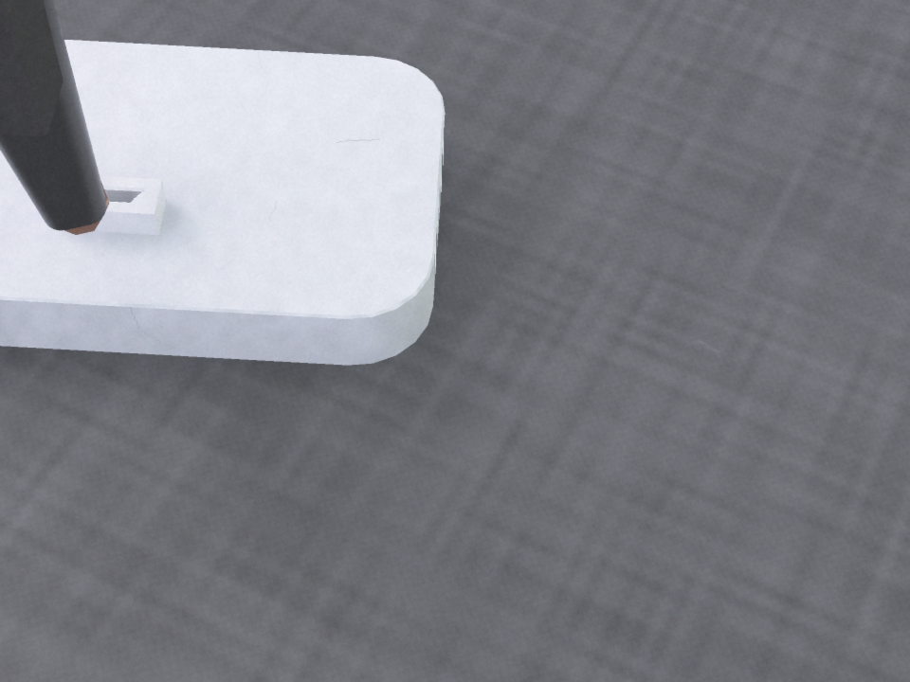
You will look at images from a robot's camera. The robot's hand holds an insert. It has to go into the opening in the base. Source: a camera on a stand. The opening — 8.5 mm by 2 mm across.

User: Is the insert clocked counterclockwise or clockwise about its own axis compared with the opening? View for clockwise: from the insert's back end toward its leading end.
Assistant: counterclockwise
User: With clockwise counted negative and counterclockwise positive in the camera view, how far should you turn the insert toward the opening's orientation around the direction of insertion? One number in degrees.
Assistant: -18°
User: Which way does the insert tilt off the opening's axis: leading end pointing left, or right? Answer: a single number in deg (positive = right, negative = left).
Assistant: 4
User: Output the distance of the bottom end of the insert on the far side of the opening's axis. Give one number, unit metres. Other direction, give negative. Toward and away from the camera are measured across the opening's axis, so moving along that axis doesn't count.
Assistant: -0.0089
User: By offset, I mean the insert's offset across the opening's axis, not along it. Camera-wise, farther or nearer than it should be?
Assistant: Nearer
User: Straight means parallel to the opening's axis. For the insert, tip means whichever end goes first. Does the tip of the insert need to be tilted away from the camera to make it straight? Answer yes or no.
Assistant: no
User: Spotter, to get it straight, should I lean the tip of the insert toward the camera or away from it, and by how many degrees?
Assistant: Toward the camera, 11°
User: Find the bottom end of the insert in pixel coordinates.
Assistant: (84, 230)
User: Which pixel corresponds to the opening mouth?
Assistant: (108, 193)
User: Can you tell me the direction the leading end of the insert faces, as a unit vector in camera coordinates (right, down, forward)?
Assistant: [-0.02, 0.42, 0.91]
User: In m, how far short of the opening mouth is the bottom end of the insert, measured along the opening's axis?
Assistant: 0.0038 m
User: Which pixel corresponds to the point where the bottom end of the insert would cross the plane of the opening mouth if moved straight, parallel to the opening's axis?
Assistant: (89, 249)
